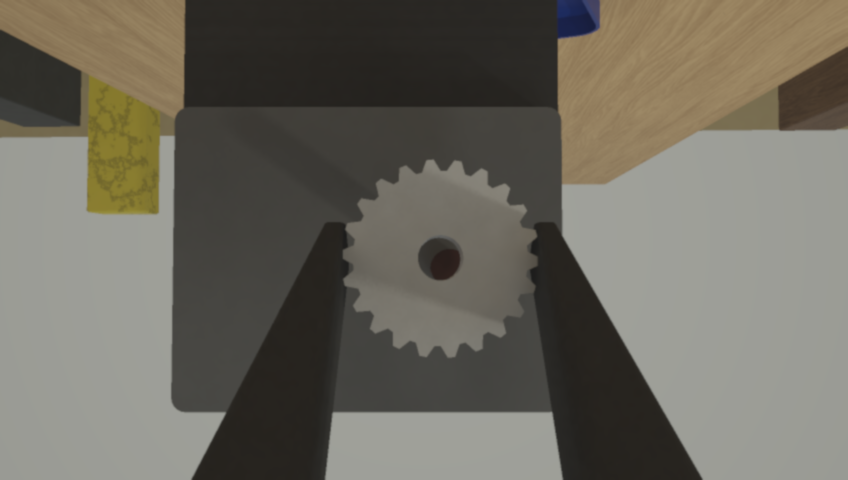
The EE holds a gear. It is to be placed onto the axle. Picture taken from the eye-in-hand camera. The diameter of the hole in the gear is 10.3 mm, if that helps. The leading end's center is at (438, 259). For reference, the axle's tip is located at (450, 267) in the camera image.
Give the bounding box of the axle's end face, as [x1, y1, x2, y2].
[431, 248, 468, 286]
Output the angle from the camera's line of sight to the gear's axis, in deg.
3°
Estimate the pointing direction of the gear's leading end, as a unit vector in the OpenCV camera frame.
[-0.02, 0.06, 1.00]
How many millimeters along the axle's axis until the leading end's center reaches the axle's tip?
Hard to tell from nearly end-on: about 0 to 17 mm. A look from the side would help.
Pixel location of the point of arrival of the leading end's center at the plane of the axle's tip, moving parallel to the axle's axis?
(437, 259)
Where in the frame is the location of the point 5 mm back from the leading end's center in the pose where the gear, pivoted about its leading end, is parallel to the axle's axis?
(439, 258)
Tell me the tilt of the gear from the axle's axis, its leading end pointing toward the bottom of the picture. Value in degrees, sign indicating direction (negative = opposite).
+1
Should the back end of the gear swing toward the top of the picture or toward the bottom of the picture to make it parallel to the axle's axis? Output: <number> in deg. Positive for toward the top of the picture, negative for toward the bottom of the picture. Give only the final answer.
-1
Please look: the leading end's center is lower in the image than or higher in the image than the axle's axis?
higher
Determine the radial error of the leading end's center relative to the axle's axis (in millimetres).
3.8 mm
